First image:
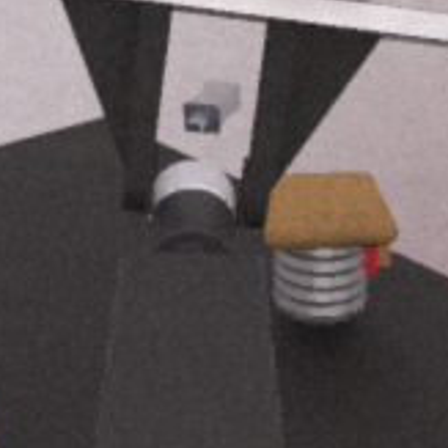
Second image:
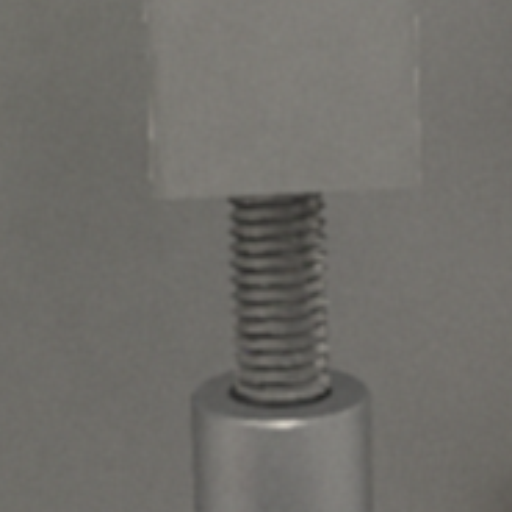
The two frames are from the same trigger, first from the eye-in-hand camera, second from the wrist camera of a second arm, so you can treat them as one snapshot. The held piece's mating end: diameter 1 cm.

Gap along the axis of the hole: 1.1 mm
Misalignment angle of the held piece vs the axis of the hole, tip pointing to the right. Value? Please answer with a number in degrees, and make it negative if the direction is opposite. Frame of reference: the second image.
0
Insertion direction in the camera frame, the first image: [0.01, -0.40, 0.91]
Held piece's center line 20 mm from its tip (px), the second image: [276, 190]
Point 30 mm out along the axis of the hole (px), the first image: [190, 348]
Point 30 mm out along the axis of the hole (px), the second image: [271, 99]
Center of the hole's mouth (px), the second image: [280, 390]
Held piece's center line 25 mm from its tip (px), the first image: [190, 327]
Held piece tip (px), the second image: [282, 386]
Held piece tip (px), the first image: [191, 267]
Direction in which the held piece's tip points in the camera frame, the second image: [0.03, 1.00, 0.09]
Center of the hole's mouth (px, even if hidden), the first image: [191, 274]
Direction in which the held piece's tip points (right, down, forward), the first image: [0.01, -0.40, 0.91]
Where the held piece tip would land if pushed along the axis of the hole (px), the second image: [282, 397]
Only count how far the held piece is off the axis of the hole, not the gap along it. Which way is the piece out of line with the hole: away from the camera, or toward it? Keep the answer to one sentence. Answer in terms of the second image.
It is out of line toward the camera.
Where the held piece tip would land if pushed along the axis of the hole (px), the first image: [191, 264]
